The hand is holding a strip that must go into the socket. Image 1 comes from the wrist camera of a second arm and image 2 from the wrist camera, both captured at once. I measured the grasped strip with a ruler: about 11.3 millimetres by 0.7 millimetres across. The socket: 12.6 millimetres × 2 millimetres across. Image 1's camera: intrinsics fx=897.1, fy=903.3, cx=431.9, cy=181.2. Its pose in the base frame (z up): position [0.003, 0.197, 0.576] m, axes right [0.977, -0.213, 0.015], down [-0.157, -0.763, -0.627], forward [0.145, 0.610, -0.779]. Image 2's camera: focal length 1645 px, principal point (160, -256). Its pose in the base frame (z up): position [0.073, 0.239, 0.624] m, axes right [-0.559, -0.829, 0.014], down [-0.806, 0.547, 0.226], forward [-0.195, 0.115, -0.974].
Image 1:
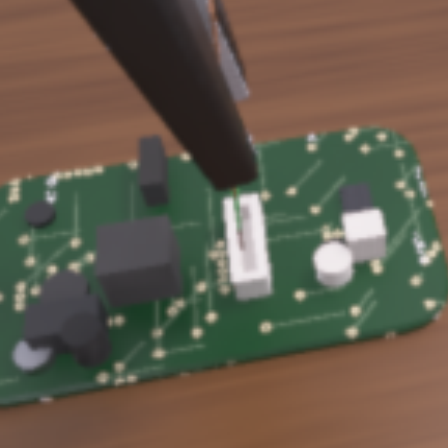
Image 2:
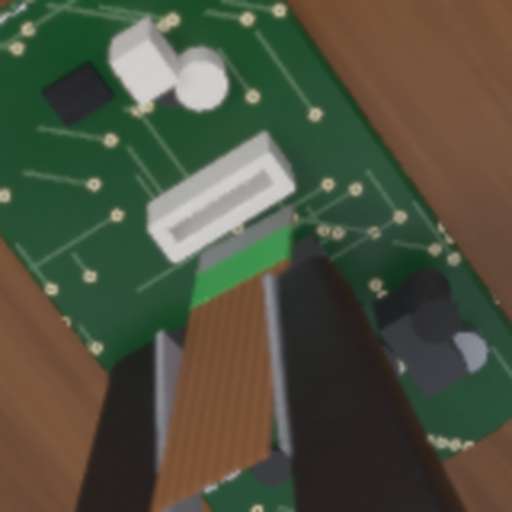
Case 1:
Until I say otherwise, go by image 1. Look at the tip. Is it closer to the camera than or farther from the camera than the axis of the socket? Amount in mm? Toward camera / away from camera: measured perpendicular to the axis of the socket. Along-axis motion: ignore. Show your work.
Image 1: tip at (238, 221), socket at (245, 236)
Image 2: tip at (248, 231), socket at (221, 208)
Let g be the gap along the axis, d the offset away from image 1's camera, and s the offset to the right in image 1
s ≈ -0.4 mm
In image 1 it looks 2.3 mm out along the axis: 0.6 g + 0.8 d = 2.3
In image 2 it looks 2.5 mm across the axis (right is positive): -0.82 d - 0.57 s = 2.5
Solving: g = 7.5 mm, d = -2.8 mm
Answer: closer, 2.8 mm

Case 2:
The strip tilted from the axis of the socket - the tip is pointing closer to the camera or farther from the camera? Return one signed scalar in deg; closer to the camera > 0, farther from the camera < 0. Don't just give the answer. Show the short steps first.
If it were straight, the strip would be seen about 38° from end-on
It's seen about 45° from end-on
Its back end leans 45 - 38 = 7° farther from the camera, so its tip points closer to the camera
Answer: 7
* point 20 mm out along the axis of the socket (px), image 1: (224, 151)
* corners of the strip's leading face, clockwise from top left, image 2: (201, 253), (291, 204), (295, 209), (205, 258)
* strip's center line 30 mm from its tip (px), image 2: (220, 412)
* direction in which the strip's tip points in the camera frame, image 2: [0.13, -0.23, 0.96]
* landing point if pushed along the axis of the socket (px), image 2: (243, 195)
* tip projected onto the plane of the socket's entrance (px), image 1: (246, 251)

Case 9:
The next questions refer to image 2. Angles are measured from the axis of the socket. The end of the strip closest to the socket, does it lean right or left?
It leans right.
